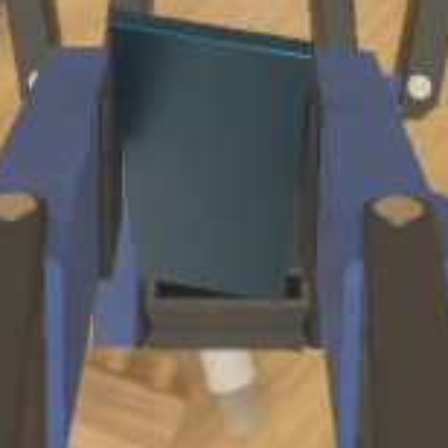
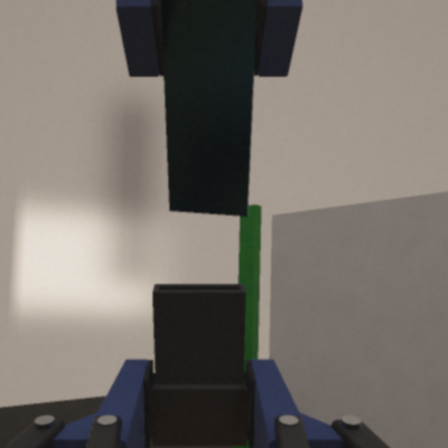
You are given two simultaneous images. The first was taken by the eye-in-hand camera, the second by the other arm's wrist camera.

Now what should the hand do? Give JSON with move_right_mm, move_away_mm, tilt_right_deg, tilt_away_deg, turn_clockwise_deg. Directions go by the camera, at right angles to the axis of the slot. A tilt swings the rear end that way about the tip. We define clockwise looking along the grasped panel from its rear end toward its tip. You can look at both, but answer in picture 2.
{"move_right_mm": -2.7, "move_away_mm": -2.7, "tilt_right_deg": 0, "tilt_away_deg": 12, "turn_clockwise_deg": -10}
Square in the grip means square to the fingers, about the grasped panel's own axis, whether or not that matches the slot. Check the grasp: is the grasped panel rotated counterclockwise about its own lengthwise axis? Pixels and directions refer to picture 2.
No
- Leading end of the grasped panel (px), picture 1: [210, 283]
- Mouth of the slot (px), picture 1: [228, 286]
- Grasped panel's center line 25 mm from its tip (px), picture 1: [210, 216]
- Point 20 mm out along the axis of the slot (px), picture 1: [228, 267]
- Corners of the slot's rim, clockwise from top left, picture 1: [157, 275], [299, 276], [299, 297], [156, 296]
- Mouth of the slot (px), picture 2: [199, 287]
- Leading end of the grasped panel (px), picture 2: [208, 212]
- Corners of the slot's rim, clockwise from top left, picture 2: [159, 285], [239, 285], [239, 289], [158, 289]
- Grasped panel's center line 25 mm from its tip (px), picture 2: [208, 127]
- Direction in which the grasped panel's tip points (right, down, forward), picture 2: [0.00, 0.85, 0.53]
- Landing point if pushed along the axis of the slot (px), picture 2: [208, 284]
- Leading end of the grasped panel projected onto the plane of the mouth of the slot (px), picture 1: [211, 302]
